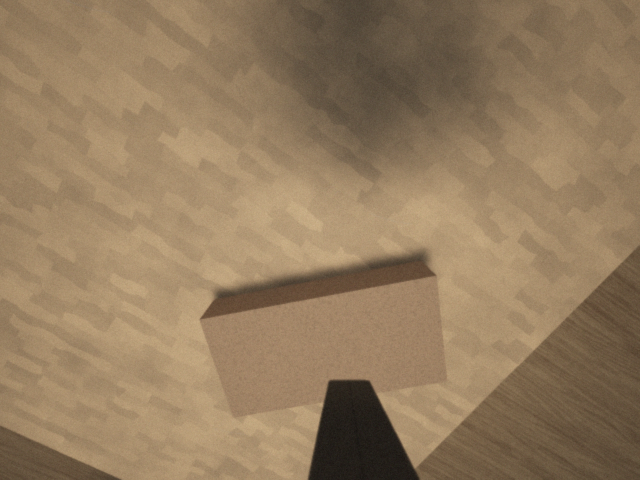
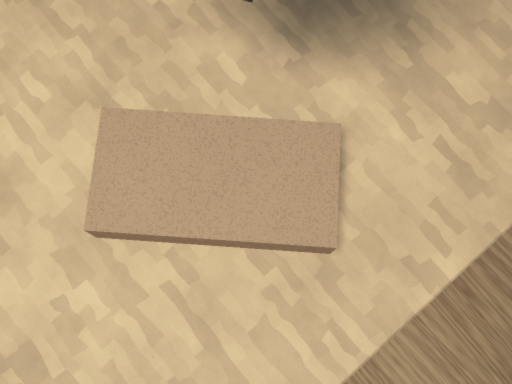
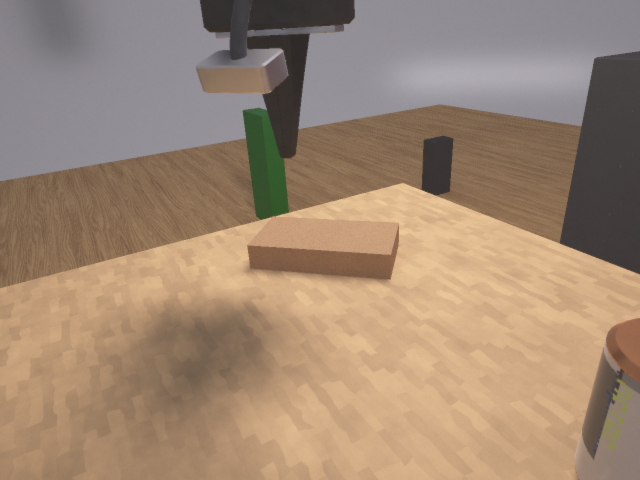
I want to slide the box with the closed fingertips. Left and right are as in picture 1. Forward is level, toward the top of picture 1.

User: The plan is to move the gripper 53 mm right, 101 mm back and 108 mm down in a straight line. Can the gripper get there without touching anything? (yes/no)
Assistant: yes
